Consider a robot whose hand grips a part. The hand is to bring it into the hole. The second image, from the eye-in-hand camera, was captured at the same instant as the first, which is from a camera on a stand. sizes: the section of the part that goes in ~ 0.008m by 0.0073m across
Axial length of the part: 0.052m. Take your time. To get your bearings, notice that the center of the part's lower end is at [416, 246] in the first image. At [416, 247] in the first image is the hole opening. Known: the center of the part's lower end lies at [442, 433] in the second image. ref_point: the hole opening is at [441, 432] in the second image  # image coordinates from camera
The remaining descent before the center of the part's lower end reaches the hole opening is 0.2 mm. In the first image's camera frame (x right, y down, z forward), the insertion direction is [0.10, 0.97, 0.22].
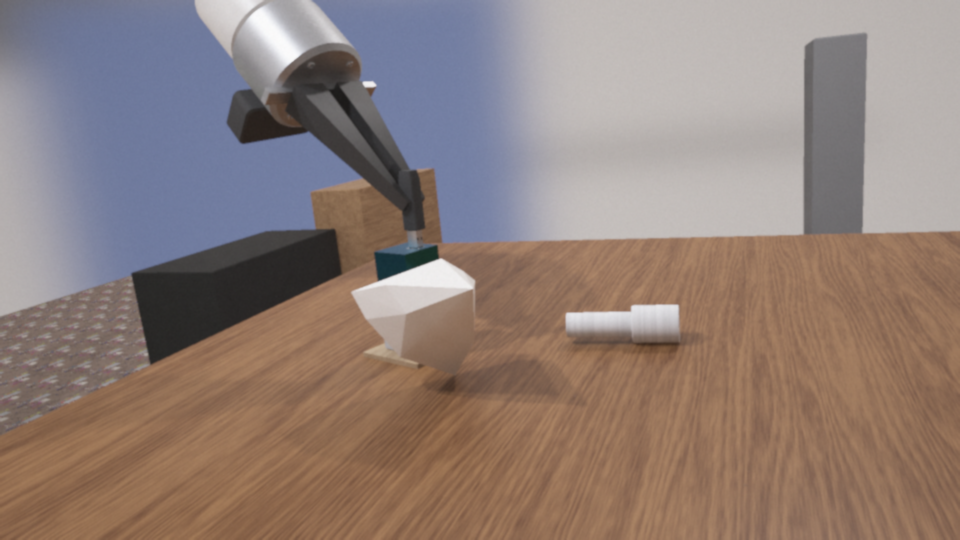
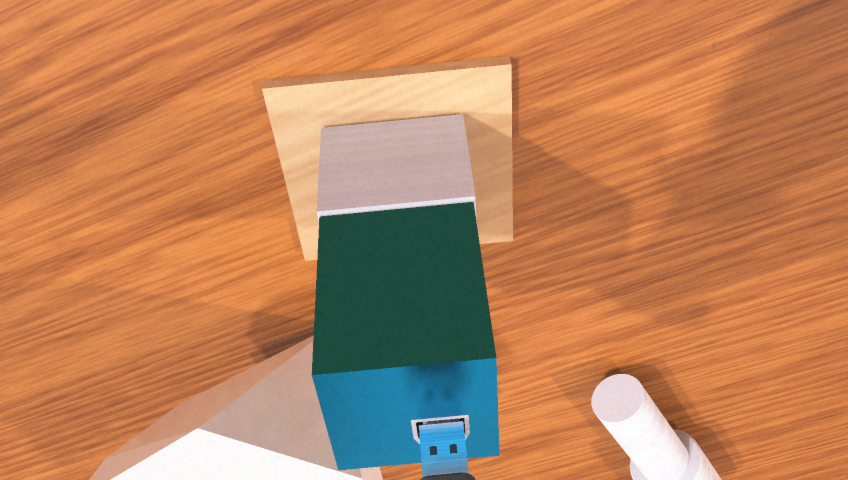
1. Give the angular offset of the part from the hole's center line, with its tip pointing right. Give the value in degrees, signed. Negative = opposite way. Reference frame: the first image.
0
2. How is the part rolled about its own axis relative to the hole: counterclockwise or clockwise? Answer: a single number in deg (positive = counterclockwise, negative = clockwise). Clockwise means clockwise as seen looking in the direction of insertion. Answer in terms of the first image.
0
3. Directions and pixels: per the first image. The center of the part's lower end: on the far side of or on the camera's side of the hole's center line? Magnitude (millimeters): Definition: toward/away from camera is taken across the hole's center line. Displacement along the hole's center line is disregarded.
0.0 mm
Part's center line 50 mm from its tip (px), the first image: [408, 172]
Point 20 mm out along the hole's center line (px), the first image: [413, 217]
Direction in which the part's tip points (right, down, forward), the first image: [0.09, 0.97, 0.22]
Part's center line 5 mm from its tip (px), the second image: [444, 457]
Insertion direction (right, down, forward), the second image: [-0.06, -0.69, 0.72]
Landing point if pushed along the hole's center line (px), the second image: [442, 432]
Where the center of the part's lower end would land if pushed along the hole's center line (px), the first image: [416, 247]
